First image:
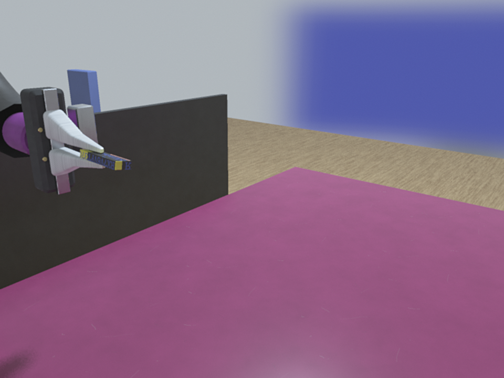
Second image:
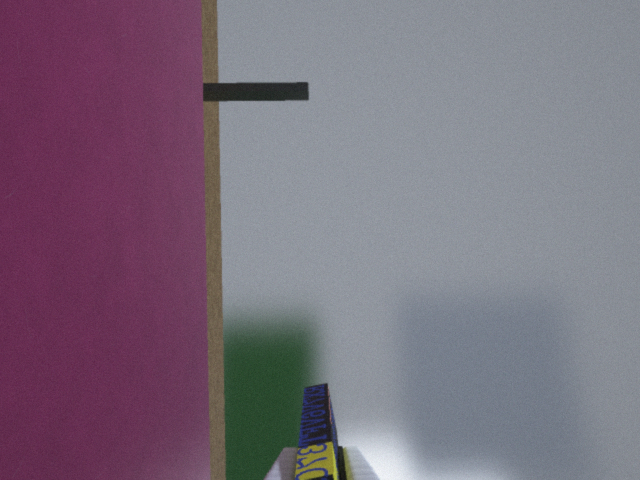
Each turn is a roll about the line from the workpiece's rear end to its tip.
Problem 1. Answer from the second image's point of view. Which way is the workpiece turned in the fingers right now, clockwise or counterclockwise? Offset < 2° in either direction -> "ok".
counterclockwise

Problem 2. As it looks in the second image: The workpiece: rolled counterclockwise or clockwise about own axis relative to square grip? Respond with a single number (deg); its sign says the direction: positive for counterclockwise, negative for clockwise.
10

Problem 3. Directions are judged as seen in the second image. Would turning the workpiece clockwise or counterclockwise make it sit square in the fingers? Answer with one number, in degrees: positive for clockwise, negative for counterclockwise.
10
